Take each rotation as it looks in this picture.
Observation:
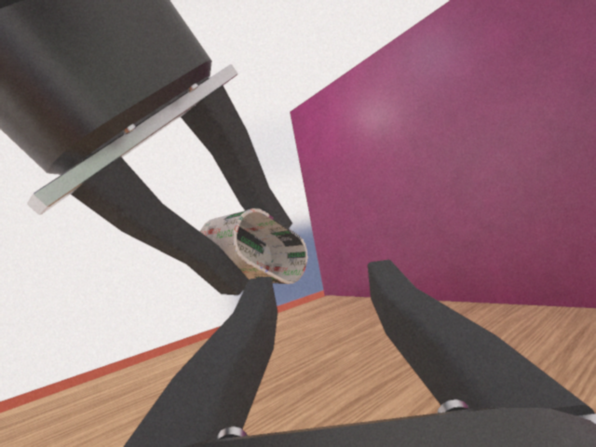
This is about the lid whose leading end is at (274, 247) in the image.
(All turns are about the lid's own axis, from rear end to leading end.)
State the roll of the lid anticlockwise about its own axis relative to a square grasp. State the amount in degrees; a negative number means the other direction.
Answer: 19.4
